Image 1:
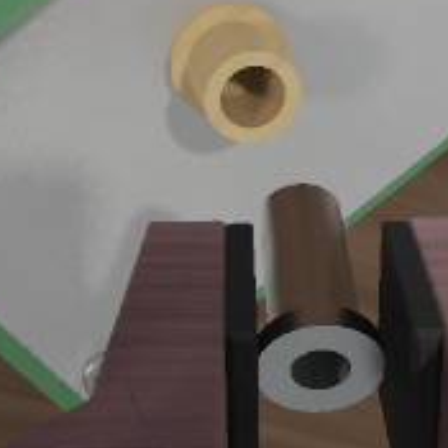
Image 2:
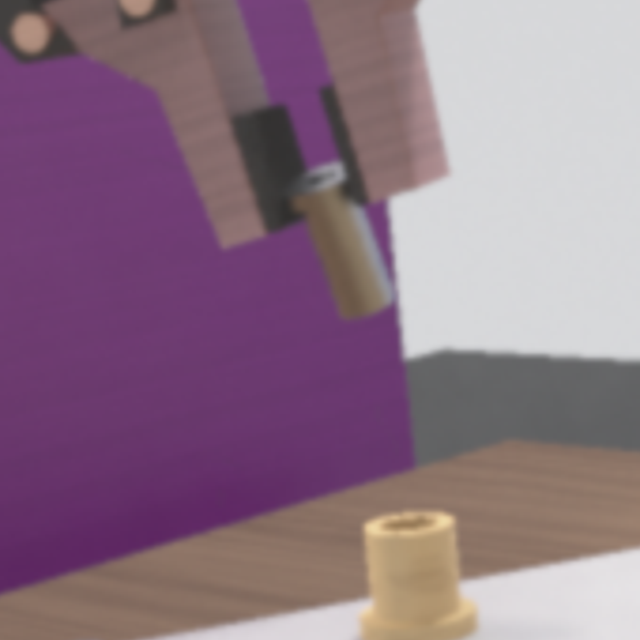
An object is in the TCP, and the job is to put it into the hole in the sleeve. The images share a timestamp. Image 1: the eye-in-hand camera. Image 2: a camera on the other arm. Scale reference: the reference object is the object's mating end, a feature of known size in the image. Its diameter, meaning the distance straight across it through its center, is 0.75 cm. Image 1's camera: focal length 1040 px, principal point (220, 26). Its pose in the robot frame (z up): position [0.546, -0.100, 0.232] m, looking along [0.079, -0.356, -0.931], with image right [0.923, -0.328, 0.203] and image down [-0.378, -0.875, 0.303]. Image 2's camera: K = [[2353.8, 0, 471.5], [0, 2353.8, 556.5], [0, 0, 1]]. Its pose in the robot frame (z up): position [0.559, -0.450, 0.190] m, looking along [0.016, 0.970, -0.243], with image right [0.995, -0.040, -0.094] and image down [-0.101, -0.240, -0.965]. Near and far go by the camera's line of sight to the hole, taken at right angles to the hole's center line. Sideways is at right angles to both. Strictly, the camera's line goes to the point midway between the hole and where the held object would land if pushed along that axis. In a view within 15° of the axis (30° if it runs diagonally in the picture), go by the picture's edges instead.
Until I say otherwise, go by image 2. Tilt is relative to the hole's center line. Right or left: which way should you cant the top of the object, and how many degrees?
Right, 14.4 degrees
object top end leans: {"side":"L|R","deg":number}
{"side":"L","deg":14.4}
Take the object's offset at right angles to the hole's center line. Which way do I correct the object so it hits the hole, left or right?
right
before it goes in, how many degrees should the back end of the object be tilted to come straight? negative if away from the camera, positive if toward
-10.6°
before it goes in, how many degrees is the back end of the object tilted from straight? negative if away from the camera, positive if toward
+10.6°
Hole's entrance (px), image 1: (253, 97)
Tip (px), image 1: (300, 214)
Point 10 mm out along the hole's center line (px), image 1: (274, 130)
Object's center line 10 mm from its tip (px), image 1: (310, 297)
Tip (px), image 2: (367, 305)
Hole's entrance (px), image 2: (408, 524)
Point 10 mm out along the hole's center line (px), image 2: (400, 448)
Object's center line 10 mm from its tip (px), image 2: (339, 234)
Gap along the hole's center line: 28.8 mm
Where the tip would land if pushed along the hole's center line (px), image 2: (390, 524)
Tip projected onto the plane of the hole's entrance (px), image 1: (232, 99)
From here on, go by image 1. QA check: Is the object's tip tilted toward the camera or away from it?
The tip is tilted 8.2° toward the camera.
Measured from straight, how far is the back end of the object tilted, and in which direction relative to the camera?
8.2°, away from the camera
